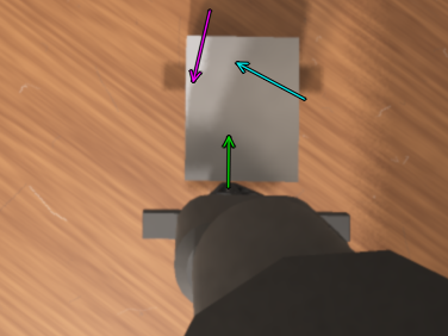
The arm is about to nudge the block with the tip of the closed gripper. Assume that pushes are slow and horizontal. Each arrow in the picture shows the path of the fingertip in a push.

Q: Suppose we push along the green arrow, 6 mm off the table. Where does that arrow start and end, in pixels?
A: From [228, 187] to [228, 136]

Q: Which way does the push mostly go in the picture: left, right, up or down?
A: up

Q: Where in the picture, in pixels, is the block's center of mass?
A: [234, 106]

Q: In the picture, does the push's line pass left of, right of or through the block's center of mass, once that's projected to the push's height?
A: Through it

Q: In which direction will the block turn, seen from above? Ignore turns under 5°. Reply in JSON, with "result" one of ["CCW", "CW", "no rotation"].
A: {"result": "no rotation"}
